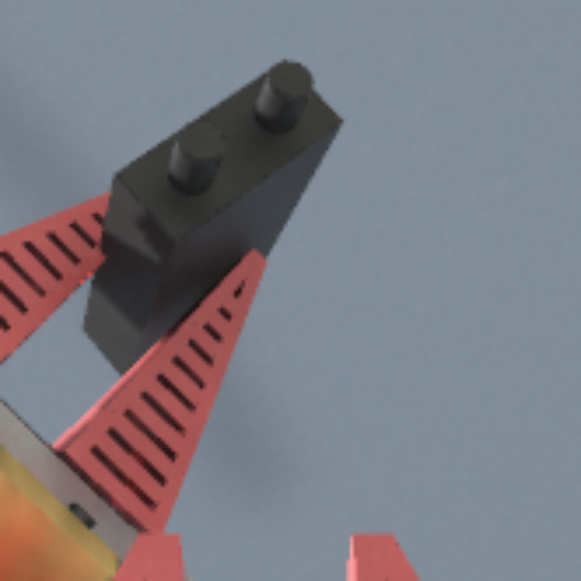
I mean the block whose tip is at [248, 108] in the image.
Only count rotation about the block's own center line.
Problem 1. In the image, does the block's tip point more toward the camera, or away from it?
toward
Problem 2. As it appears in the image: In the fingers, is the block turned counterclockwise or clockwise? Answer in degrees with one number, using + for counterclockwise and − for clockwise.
-9
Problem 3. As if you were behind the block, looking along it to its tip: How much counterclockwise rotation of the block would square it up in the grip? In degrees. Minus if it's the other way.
-9
